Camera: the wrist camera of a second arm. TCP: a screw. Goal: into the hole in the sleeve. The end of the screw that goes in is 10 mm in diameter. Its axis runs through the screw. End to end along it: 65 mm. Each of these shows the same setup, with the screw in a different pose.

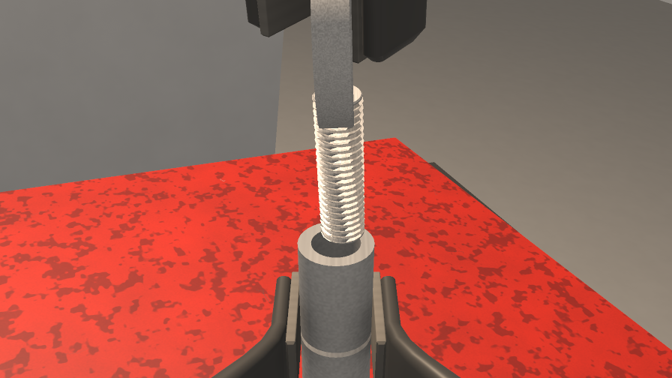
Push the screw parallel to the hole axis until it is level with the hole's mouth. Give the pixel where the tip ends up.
[342, 238]

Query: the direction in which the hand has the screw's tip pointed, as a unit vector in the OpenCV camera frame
[0.04, 0.80, 0.59]

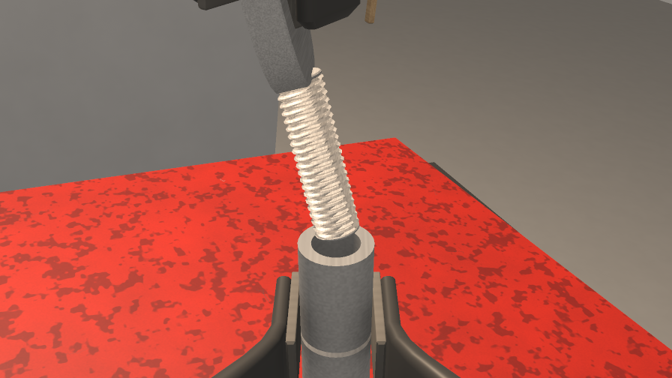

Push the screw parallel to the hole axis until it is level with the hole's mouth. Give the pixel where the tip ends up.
[337, 253]

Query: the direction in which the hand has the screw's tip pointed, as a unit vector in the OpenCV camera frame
[0.23, 0.90, 0.37]

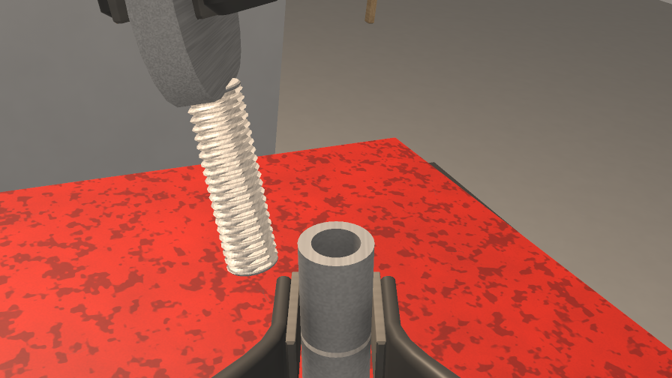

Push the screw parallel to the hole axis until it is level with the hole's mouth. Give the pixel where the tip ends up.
[256, 305]

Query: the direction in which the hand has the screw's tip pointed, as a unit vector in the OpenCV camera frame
[0.15, 0.91, 0.38]

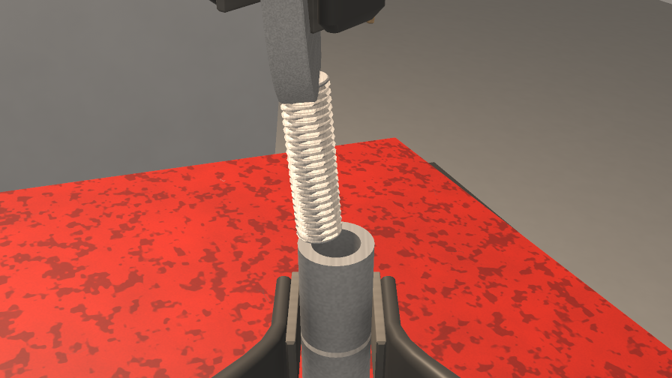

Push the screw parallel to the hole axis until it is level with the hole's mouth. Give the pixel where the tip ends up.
[320, 254]

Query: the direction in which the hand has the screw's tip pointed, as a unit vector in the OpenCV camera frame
[0.08, 0.87, 0.49]

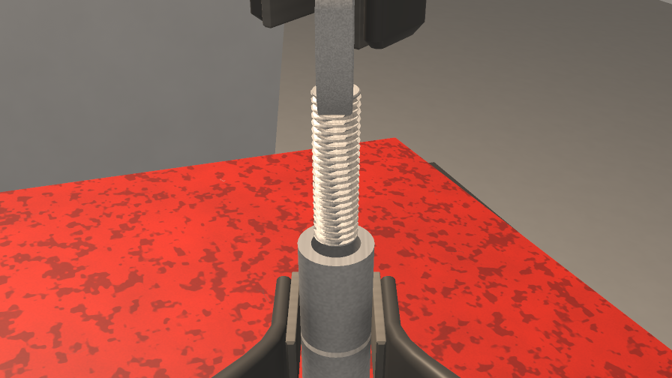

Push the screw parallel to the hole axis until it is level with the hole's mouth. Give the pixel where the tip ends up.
[336, 242]

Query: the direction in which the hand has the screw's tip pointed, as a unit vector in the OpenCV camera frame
[0.00, 0.86, 0.51]

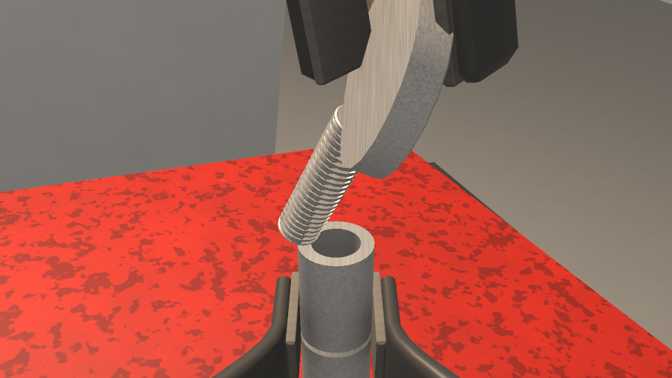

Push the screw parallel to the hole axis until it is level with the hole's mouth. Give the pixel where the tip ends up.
[298, 236]

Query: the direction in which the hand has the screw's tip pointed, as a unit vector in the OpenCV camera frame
[-0.37, 0.63, 0.68]

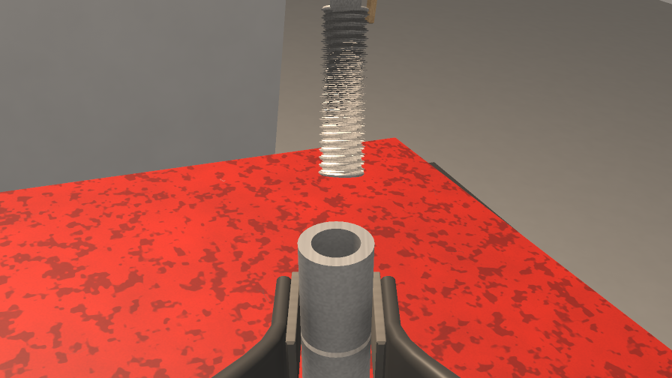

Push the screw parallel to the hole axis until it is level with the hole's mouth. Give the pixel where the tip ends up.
[341, 238]

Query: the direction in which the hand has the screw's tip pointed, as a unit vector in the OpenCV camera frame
[-0.02, 0.99, 0.15]

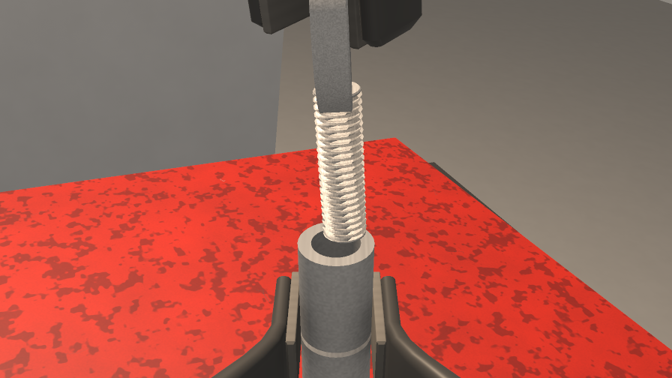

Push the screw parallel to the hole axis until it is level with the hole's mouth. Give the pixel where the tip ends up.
[344, 236]

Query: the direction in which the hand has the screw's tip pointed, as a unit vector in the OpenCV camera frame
[0.05, 0.87, 0.50]
